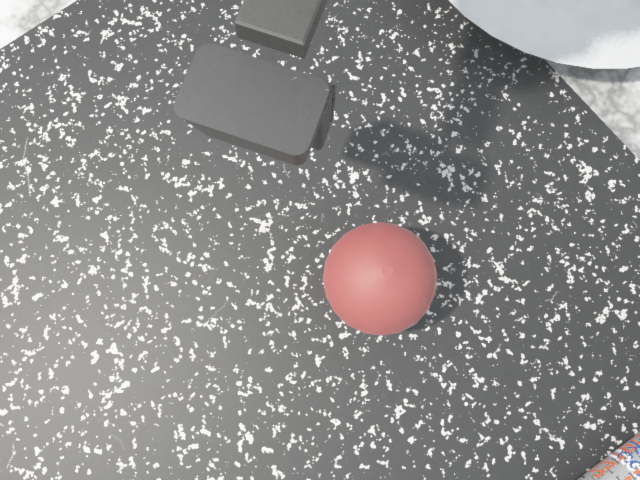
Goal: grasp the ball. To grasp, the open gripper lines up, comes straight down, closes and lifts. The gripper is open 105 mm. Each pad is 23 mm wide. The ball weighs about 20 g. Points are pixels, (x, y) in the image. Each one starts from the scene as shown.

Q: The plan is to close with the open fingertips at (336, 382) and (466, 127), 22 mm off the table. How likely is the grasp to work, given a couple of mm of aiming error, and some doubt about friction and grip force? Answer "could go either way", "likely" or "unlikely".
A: likely

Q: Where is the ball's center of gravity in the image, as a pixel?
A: (379, 278)

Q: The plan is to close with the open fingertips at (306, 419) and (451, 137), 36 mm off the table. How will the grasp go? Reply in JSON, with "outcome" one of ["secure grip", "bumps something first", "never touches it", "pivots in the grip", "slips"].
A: {"outcome": "slips"}

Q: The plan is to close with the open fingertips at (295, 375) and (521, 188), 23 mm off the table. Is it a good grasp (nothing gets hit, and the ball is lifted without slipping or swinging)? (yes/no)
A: yes

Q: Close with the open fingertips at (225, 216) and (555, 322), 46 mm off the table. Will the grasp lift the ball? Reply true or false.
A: false

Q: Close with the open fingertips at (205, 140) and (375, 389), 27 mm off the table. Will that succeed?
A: No

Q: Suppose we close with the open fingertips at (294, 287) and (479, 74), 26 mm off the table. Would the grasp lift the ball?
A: No.

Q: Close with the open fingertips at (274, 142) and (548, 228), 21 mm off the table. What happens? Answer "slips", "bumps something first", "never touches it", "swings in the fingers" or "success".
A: never touches it
